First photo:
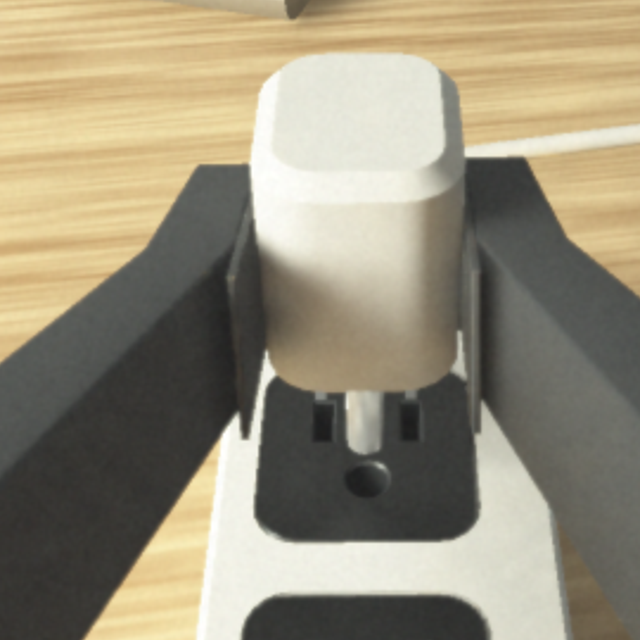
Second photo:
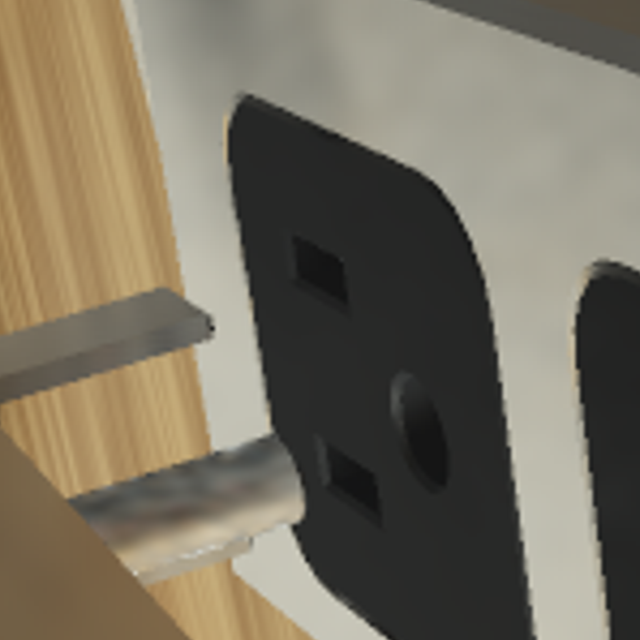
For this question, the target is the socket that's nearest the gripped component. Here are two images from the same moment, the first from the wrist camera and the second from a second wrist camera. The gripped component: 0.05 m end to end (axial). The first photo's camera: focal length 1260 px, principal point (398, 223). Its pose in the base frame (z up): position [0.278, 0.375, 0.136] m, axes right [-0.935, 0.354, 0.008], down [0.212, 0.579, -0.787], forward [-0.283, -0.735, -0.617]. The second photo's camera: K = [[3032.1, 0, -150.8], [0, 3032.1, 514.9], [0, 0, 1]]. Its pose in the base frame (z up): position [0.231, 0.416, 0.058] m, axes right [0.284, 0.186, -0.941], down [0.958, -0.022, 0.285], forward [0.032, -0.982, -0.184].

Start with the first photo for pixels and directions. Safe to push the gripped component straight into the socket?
Yes. It's lined up and straight, so push it straight in.
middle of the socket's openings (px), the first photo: (367, 447)
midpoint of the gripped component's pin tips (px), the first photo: (365, 411)
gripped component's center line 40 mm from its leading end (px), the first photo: (360, 177)
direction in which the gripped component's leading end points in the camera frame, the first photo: [0.00, 0.79, 0.61]
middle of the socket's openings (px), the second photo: (371, 402)
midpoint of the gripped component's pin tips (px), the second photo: (249, 443)
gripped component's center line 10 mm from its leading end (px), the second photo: (77, 497)
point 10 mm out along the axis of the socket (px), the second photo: (202, 454)
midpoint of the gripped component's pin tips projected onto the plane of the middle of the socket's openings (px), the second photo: (371, 405)
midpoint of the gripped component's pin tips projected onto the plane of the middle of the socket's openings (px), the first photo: (366, 446)
